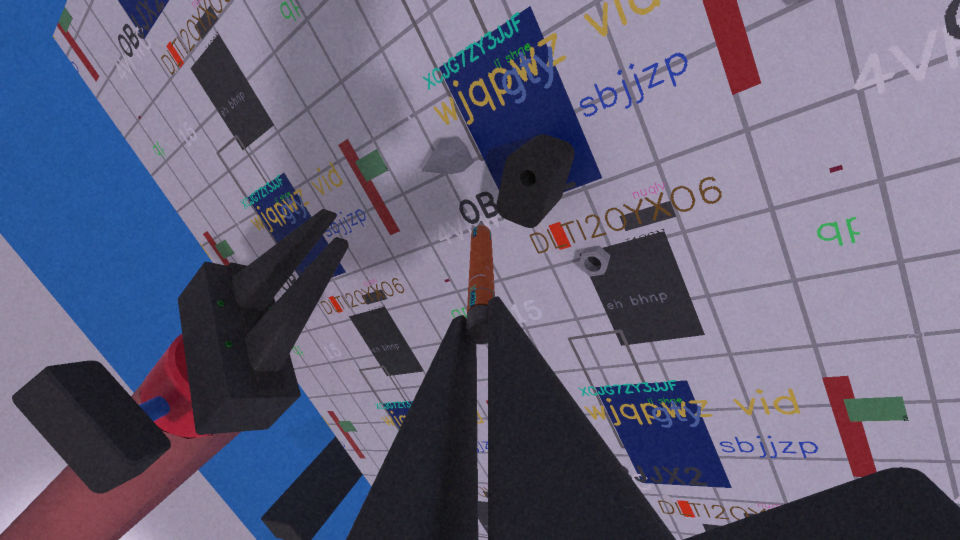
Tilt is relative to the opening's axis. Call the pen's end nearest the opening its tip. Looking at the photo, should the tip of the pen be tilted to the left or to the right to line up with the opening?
To the right.

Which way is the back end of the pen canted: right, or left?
It's canted right.

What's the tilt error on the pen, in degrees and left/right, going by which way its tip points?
26° left

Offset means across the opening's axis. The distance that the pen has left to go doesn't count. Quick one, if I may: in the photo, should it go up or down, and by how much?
Up, 1.9 mm

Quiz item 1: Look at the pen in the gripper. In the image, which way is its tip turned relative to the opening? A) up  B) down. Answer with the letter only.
B

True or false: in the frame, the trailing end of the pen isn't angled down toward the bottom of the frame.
True

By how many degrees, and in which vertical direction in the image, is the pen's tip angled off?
6° down
